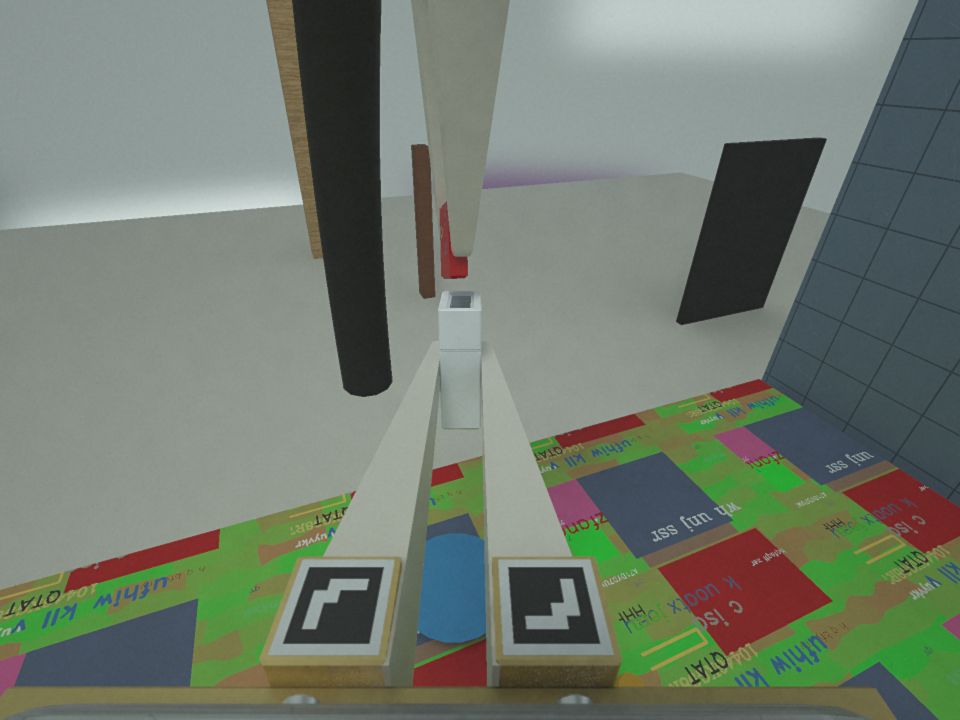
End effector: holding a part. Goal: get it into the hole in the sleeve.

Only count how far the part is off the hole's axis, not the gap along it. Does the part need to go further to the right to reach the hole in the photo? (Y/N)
Y
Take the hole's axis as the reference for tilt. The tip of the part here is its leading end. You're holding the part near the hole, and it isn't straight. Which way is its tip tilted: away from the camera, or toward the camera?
toward
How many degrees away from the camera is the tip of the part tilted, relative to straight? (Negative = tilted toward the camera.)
-12°
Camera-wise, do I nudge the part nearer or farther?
nearer
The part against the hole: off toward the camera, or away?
away
